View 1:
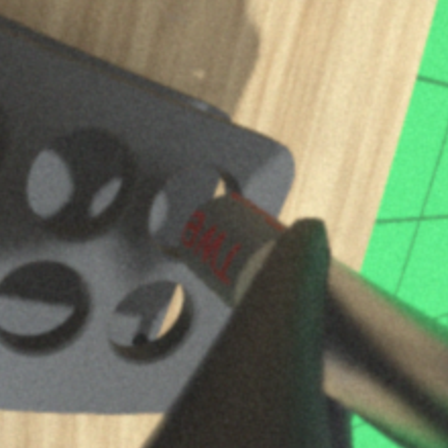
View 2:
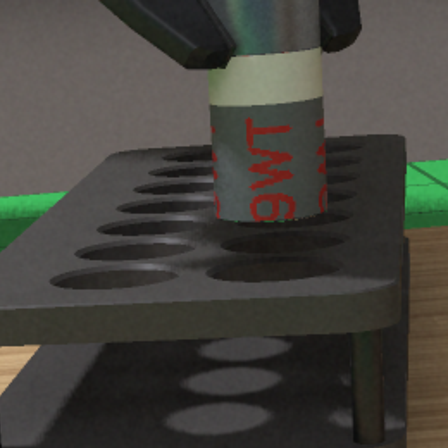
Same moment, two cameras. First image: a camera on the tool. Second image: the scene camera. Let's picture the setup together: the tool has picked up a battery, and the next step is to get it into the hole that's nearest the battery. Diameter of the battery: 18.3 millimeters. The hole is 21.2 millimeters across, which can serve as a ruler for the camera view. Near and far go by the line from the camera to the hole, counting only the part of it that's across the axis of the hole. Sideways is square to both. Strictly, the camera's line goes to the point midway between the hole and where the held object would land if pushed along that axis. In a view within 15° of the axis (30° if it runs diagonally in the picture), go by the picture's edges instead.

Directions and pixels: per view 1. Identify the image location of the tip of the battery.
[220, 235]
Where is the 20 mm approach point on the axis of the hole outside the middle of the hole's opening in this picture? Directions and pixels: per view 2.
[268, 148]
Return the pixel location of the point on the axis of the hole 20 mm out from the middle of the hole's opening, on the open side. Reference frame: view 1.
[252, 261]
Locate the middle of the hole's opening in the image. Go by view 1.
[197, 215]
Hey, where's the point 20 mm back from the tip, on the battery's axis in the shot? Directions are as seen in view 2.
[265, 92]
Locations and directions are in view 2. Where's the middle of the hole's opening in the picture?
[274, 268]
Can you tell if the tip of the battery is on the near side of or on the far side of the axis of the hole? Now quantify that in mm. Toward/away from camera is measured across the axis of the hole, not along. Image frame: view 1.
0.0 mm
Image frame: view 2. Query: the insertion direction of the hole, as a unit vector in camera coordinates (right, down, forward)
[0.09, 0.97, 0.24]
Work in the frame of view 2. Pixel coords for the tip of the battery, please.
[271, 214]
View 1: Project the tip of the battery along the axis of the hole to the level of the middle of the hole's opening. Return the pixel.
[197, 216]
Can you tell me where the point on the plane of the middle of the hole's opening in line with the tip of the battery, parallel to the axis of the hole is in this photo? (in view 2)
[274, 268]
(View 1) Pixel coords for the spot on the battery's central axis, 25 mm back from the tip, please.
[301, 299]
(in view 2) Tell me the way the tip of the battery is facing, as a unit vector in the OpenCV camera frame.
[0.09, 0.97, 0.24]
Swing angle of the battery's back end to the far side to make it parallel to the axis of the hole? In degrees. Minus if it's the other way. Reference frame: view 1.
+0.1
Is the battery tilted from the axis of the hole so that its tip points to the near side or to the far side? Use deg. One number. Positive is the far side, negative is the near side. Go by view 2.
0.0
